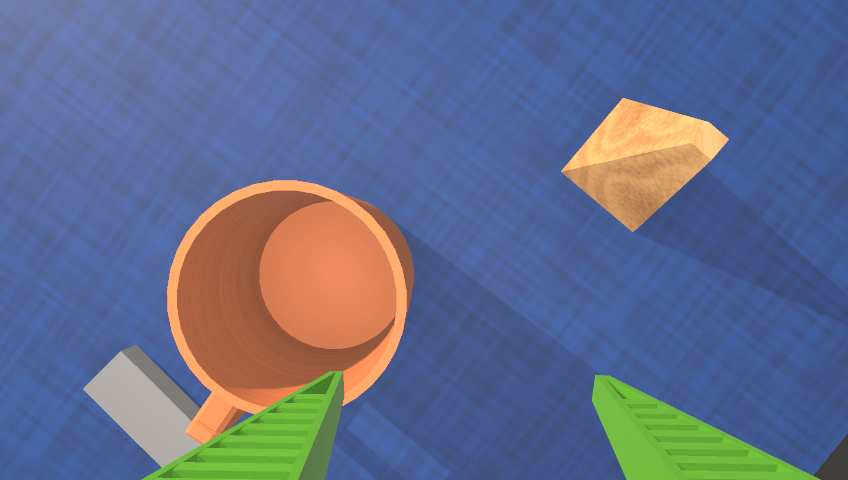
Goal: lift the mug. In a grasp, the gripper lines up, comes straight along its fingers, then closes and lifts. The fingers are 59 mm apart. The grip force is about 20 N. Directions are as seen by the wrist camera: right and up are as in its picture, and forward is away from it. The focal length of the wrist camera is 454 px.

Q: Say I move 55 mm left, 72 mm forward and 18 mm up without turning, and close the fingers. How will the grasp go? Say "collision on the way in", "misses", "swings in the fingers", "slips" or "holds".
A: collision on the way in
